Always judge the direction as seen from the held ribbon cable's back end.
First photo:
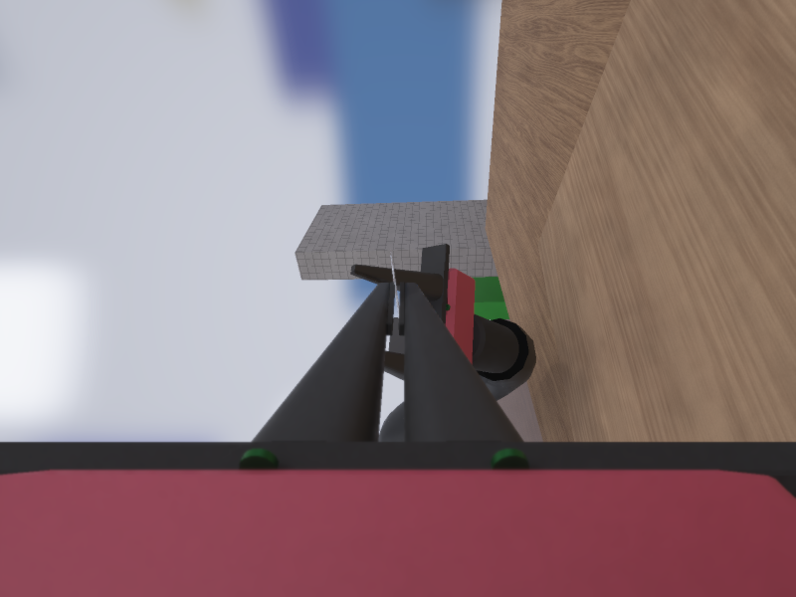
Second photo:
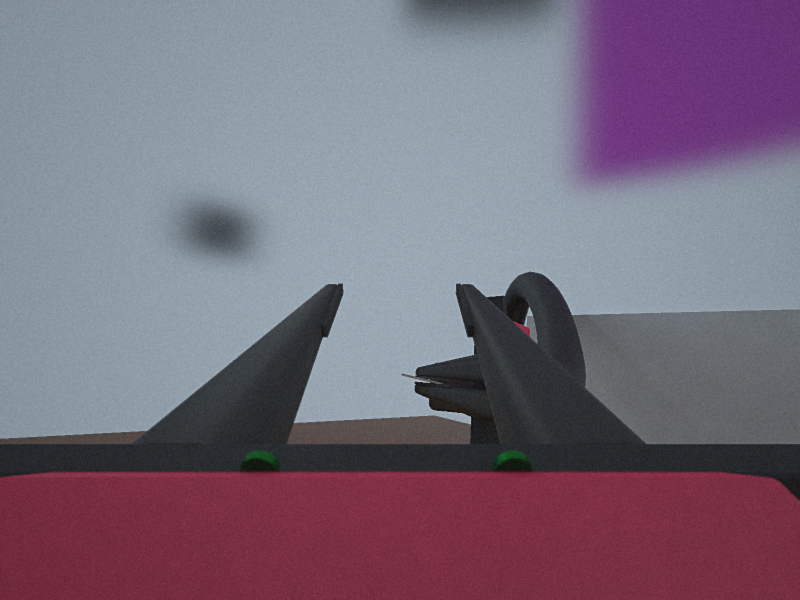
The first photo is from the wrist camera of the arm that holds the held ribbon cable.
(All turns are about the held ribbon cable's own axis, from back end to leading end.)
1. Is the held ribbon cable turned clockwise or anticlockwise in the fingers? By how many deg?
anticlockwise, 9 degrees
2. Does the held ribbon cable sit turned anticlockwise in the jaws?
yes
